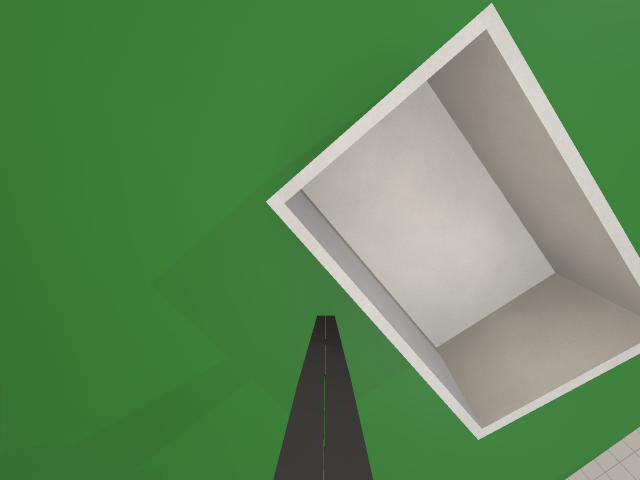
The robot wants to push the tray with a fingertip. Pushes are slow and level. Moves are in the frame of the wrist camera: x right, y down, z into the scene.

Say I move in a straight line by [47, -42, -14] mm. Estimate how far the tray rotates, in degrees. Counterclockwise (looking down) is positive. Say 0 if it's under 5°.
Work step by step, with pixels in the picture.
The push goes from [325, 320] to [426, 239].
In the picture, it goes mostly right.
The center of mass is at [445, 241]. Projected to the push's height, it's at [436, 234].
The push's line passes through the center of mass.
Pushing right, through the center of mass, slides it with almost no turn.
Answer: 0
